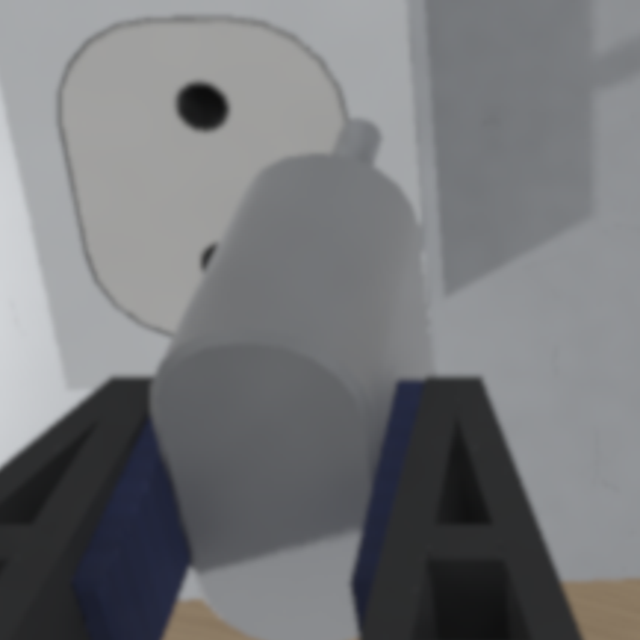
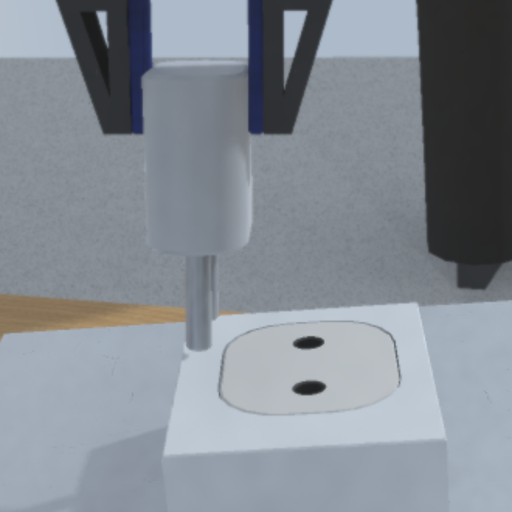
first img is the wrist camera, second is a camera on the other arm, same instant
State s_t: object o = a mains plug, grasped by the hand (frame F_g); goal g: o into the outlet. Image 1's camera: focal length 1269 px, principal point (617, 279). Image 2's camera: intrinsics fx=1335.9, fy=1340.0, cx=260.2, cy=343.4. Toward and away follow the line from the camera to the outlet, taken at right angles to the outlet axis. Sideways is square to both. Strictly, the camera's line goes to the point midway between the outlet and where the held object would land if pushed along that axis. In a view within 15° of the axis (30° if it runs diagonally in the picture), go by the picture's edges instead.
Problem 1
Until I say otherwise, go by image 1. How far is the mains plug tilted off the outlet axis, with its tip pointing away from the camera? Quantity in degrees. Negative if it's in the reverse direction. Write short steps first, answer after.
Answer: If it were straight, the mains plug would be seen about 24° from end-on
It's seen about 33° from end-on
Its tail end leans 33 - 24 = 9° farther from the camera, so its tip points closer to the camera
Final answer: -9
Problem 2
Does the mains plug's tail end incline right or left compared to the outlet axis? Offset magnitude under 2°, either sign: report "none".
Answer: none
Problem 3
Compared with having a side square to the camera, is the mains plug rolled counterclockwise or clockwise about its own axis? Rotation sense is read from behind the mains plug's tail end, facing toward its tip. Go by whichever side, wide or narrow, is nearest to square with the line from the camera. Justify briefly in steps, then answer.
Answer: Across its tip, its midline runs from (351, 213) to (390, 213)
Square to the camera, that would run from (352, 207) to (389, 219)
So it's rolled about 21° counterclockwise
Final answer: Counterclockwise
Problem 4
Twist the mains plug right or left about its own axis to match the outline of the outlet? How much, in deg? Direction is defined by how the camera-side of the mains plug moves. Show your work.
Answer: Across its tip, its midline runs from (351, 213) to (390, 213)
Matched to the outlet, that would run from (351, 213) to (390, 213)
So it's rolled about 0°
Final answer: 0°
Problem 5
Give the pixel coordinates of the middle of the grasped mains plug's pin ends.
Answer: (371, 213)
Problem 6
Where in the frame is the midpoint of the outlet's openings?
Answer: (214, 188)
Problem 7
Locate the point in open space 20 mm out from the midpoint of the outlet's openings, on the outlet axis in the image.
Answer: (171, 265)
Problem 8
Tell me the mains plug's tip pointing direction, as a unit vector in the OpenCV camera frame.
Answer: [0.00, -0.56, 0.83]
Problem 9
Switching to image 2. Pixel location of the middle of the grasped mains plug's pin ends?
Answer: (202, 333)
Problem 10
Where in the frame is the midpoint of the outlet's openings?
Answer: (308, 364)
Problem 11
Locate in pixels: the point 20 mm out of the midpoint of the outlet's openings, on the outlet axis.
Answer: (300, 256)
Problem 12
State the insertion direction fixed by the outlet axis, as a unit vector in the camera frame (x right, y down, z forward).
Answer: [0.08, 0.91, 0.40]
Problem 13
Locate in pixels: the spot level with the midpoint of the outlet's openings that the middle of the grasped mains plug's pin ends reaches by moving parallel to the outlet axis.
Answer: (206, 369)
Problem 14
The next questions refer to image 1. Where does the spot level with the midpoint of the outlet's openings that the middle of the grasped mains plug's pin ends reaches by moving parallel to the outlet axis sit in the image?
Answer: (377, 189)
